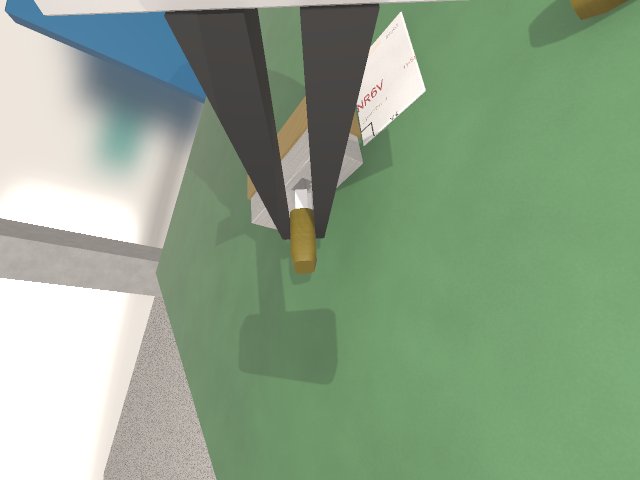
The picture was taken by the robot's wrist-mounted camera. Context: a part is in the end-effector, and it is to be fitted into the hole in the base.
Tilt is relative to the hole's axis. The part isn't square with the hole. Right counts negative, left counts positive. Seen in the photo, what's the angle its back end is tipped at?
2.8°
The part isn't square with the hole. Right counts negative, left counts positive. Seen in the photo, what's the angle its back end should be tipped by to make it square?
-2.8°
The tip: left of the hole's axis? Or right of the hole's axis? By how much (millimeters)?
left, 0.7 mm
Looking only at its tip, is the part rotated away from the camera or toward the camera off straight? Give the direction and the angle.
Away from the camera, 2.2°
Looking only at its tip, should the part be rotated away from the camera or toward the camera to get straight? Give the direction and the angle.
Toward the camera, 2.2°
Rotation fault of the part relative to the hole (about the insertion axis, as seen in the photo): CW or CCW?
CCW
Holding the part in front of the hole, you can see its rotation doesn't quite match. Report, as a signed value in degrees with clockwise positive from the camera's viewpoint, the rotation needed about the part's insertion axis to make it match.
+36.4 degrees
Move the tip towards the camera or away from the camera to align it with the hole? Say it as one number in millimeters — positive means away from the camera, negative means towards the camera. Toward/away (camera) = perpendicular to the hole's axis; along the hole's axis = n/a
2.6
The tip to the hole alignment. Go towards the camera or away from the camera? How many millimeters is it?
away, 2.6 mm
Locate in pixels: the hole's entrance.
(301, 185)
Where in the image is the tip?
(301, 195)
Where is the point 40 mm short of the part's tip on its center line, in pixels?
(304, 257)
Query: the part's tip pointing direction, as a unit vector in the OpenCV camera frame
[-0.06, -0.84, 0.53]
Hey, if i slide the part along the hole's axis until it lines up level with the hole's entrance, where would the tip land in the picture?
(300, 182)
